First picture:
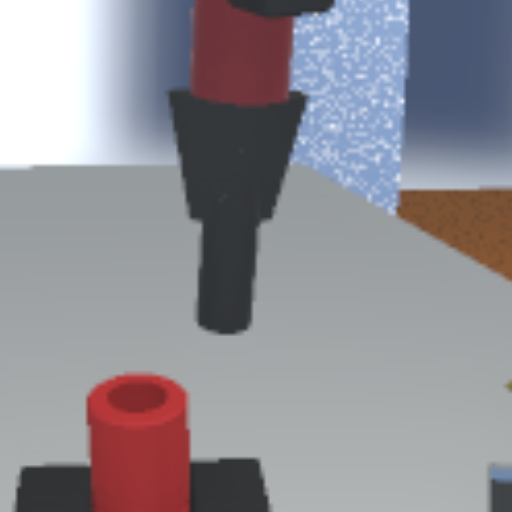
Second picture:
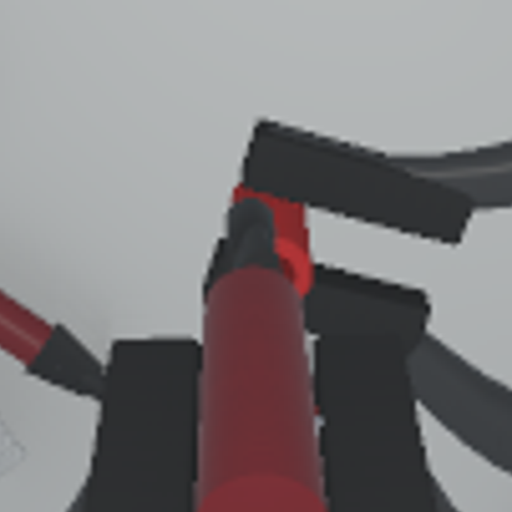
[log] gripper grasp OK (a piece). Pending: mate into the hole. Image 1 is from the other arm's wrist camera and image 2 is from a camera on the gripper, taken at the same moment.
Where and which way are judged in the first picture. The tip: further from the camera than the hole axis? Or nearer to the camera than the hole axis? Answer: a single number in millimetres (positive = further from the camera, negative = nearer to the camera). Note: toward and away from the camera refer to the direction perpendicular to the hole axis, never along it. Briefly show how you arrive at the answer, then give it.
The first picture: tip at (223, 322), hole at (137, 396)
The second picture: tip at (249, 219), hole at (271, 276)
Let g be the gap along the axis, d the offset away from the first picture's camera, and s the offset to the right in the first picture
s ≈ 9.6 mm
In the first picture it looks 7.9 mm out along the axis: 0.86 g + 0.51 d - 0.03 s = 7.9
In the second picture it looks -2.3 mm across the axis (right is positive): -0.92 d + 0.38 s = -2.3
Solving: g = 5.7 mm, d = 6.5 mm
So: 6.5

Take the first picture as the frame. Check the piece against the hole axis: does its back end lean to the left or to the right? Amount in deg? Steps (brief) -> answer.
Tip at (223, 322)
30 mm back along its center line: (241, 56)
If it were straight, that would be at (221, 57)
The difference has a component of 19.8 px to the right
At about 9.73 px/mm, that's 19.8 / 9.73 = 2.0 mm
Its back end leans asin(2.0 / 30) = 4° that way, so its tip points to the left
So: right, 4 deg

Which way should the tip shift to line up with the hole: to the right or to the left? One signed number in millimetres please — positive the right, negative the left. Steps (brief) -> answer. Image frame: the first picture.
Tip at (223, 322), hole at (137, 396)
Gap along the axis ≈ 5.6 mm
Pushed straight in, it lands at (223, 366)
Its miss has a component of 86.4 px to the right
Scale that way ≈ 9.0 px/mm
Offset = 86.4 / 9.0 = 9.6 mm
So: -9.6

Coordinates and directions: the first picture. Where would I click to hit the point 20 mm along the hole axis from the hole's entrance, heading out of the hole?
(130, 225)

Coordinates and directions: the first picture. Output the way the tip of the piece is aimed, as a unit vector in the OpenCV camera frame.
[-0.03, 0.96, 0.29]

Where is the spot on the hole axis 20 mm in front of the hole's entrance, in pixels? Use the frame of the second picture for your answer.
(275, 355)

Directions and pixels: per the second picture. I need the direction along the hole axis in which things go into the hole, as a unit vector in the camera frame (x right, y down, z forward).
[-0.01, -0.25, 0.97]

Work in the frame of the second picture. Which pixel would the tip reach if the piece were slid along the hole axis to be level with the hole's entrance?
(249, 201)

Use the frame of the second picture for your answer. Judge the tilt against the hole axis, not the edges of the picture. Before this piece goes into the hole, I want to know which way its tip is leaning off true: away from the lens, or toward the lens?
Away from the lens
